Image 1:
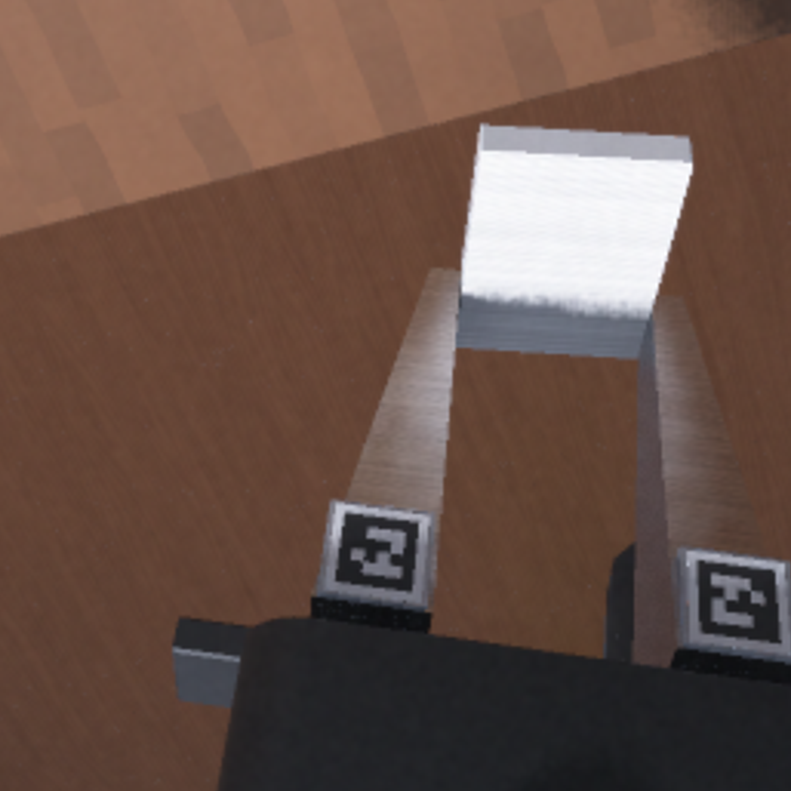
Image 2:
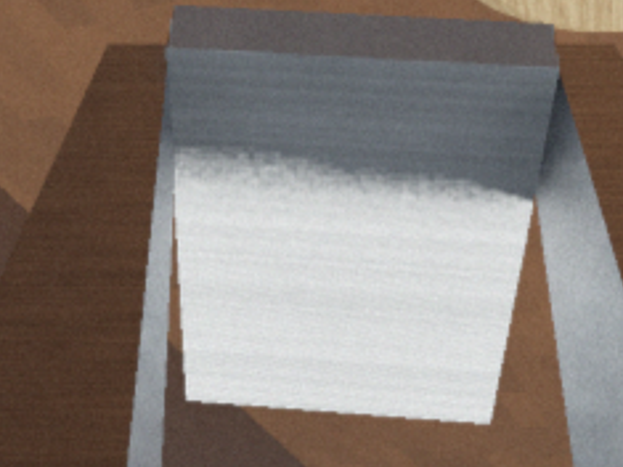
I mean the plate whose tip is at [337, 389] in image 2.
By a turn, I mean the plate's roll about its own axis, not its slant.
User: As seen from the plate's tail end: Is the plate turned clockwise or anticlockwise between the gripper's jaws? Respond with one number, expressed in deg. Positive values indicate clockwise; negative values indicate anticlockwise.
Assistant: 4.2

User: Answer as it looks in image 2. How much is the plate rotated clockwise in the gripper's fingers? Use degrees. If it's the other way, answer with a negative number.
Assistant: 4.2

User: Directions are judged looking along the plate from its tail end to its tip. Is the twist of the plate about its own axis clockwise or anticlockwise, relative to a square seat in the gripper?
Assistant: clockwise
